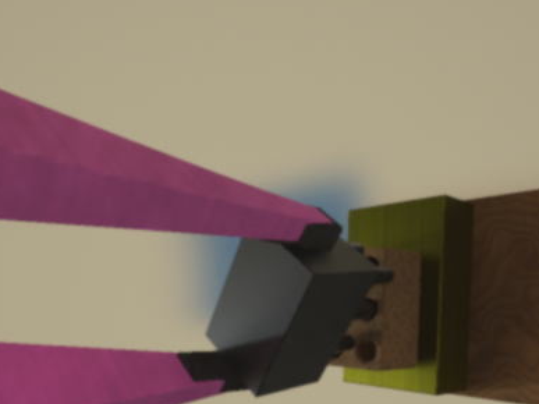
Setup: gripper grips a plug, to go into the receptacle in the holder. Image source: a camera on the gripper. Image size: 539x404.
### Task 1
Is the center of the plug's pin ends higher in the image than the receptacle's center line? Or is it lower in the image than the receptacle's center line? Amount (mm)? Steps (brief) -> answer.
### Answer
Leading end at (353, 297), receptacle at (350, 308)
Gap along the axis ≈ 2.9 mm
Pushed straight in, it lands at (359, 297)
Its miss has a component of 11.4 px toward the top of the picture
Scale that way ≈ 3.39 px/mm
Offset = 11.4 / 3.39 = 3.4 mm
=> higher, 3.4 mm

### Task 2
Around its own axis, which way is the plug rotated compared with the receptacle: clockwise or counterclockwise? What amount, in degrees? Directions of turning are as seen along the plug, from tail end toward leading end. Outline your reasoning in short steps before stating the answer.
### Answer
Across its leading end, its midline runs from (333, 333) to (374, 257)
Matched to the receptacle, that would run from (354, 344) to (351, 250)
So it's rolled about 36° clockwise
=> clockwise, 36 degrees

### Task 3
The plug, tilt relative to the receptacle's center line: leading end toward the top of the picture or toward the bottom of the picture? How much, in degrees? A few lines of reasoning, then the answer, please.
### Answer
Leading end at (353, 297)
30 mm back along its center line: (277, 305)
If it were straight, that would be at (278, 292)
The difference has a component of 12.9 px toward the bottom of the picture
At about 3.97 px/mm, that's 12.9 / 3.97 = 3.2 mm
Its tail end leans asin(3.2 / 30) = 6° that way, so its leading end points toward the top of the picture
=> up, 6 degrees

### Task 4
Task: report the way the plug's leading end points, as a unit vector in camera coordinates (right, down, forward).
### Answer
[0.75, -0.11, 0.65]
